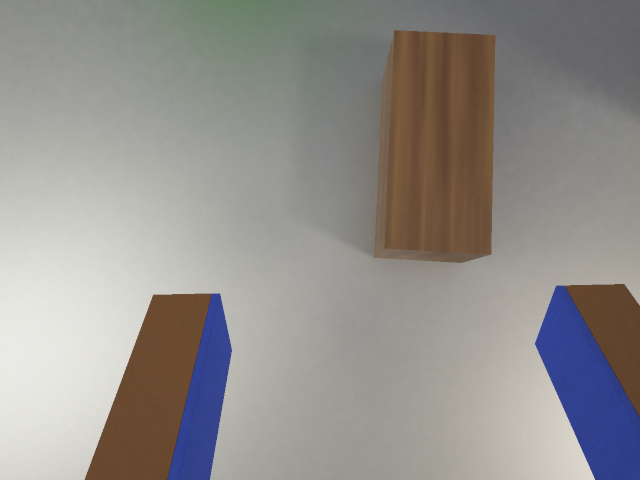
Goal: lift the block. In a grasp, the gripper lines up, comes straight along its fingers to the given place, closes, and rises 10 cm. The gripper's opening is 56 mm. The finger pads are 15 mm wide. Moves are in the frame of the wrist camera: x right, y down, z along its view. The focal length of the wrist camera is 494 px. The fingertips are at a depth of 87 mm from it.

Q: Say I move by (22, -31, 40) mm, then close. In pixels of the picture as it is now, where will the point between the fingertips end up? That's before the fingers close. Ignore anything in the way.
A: (448, 173)

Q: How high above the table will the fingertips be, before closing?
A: 31 mm

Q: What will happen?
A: It's held firmly, and lifts cleanly.
